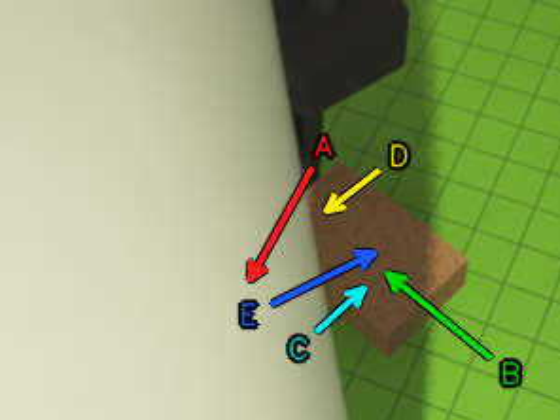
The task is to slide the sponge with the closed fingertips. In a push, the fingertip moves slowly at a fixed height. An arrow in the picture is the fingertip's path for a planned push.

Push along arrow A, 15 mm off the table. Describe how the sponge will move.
It slides, and turns counterclockwise by about 20° (seen from above).
